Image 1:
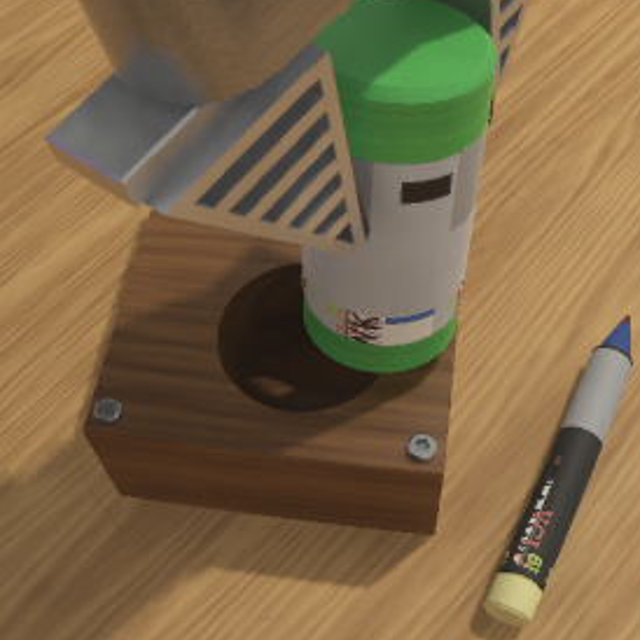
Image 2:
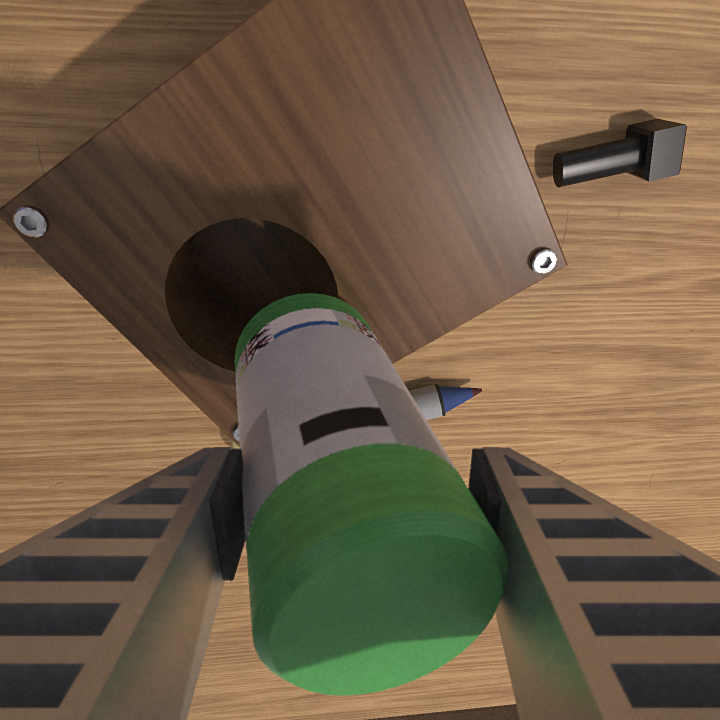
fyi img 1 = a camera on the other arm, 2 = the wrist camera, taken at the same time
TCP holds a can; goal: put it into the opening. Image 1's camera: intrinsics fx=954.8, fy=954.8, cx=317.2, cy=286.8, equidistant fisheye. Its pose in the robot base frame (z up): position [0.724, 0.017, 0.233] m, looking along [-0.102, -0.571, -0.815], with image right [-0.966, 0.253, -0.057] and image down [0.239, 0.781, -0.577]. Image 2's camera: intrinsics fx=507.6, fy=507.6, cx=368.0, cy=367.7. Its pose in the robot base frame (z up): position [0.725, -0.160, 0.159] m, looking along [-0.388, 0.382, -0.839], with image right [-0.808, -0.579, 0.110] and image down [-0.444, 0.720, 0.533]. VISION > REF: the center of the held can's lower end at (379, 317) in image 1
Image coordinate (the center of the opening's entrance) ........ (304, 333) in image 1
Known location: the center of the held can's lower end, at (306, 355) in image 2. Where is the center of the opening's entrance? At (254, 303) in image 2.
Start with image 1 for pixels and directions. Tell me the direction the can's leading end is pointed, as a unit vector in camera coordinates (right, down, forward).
[0.00, 0.68, 0.73]
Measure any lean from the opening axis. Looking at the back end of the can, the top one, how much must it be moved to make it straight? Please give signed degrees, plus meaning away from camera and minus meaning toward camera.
-7.8°
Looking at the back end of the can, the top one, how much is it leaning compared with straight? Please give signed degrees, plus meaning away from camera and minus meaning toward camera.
+7.8°
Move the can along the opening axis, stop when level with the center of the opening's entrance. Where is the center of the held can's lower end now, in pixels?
(379, 328)
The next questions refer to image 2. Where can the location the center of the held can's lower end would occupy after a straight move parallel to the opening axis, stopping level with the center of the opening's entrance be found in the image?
(305, 346)
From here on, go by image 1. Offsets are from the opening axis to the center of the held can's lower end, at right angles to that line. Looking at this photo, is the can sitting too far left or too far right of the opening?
It's sitting too far right.
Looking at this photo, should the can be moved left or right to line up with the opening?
It should be moved left.
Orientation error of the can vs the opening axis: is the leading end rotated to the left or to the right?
Left
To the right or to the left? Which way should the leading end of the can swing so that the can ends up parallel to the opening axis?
Right
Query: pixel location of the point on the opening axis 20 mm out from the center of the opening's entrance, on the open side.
(298, 285)
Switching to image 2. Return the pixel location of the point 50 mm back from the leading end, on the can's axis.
(347, 485)
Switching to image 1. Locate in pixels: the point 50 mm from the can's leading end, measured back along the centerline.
(392, 152)
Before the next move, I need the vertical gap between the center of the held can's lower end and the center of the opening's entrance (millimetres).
4.8 mm
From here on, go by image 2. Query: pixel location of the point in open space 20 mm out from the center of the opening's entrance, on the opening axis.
(246, 341)
